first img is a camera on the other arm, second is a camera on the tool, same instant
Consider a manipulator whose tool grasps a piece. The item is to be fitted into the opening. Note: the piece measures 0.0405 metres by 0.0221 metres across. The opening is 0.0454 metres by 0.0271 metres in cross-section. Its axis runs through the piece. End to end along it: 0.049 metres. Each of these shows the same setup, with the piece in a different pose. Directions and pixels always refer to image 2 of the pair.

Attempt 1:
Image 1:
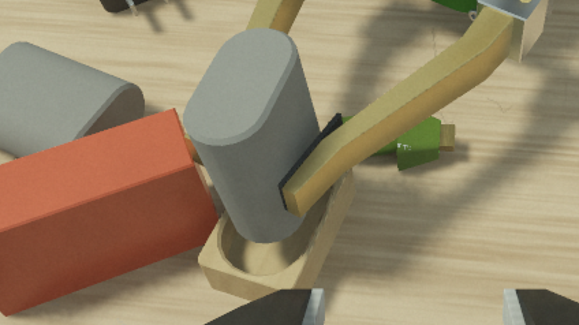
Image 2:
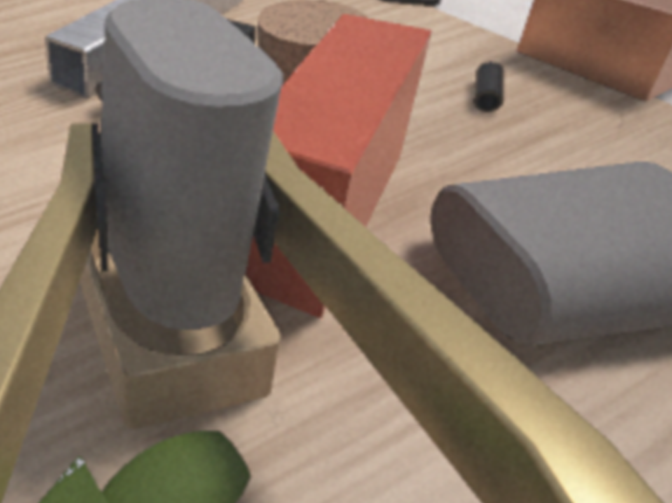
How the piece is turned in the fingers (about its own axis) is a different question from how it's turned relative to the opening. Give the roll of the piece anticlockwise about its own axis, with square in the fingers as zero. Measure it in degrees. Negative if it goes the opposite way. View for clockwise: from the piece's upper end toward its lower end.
14.0
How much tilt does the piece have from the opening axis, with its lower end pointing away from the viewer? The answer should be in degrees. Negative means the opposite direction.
-1.3
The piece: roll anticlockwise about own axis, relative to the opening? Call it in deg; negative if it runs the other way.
2.3
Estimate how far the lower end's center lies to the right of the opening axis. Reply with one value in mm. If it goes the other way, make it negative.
0.3
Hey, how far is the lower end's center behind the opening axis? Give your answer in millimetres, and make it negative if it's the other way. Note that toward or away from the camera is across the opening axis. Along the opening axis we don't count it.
-3.9
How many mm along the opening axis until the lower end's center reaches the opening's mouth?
6.3 mm

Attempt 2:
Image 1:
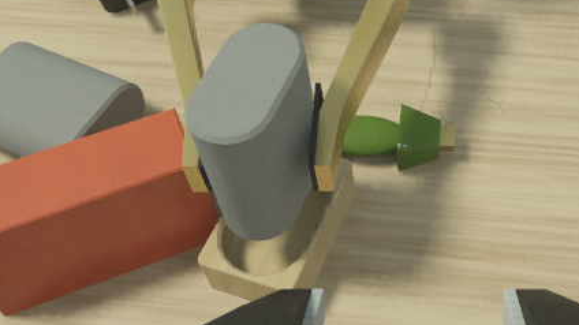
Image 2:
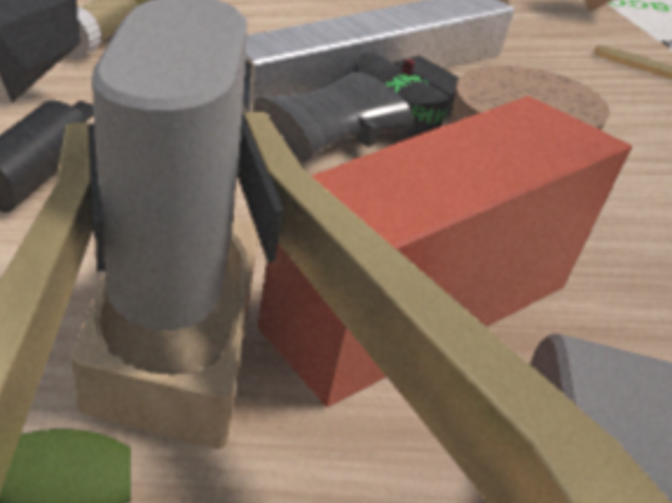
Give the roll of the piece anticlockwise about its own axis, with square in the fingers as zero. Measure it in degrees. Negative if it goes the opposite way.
-18.9
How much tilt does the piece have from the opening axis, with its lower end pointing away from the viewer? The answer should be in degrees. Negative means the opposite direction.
-0.2
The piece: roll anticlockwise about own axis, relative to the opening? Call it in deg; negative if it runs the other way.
0.4
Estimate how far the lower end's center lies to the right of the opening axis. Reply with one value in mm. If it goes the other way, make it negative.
-0.4
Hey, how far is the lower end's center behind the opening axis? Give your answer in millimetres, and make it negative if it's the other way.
-2.2
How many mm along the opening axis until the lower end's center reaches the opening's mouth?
10.2 mm

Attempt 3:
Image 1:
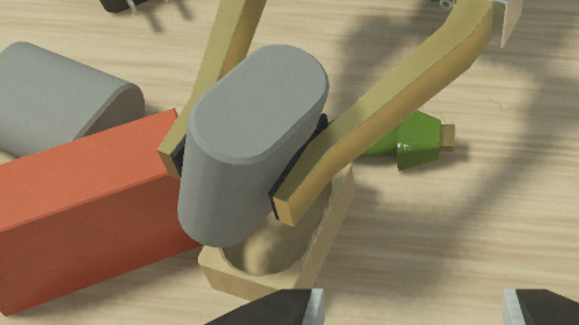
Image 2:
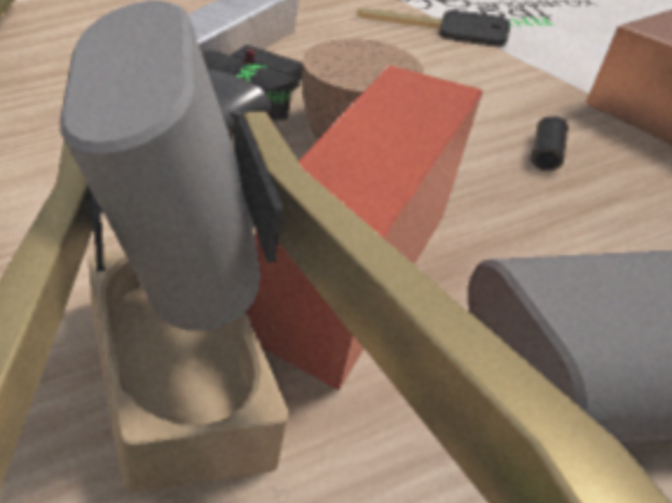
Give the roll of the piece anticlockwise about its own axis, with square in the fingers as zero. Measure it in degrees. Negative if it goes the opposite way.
-7.5
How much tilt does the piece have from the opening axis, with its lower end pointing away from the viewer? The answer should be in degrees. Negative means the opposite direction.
8.1
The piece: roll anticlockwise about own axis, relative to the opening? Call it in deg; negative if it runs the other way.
-14.1
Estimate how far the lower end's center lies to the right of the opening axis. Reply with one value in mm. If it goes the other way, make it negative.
5.0
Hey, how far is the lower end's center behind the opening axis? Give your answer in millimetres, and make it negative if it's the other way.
7.9
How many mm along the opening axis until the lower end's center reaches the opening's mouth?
14.9 mm
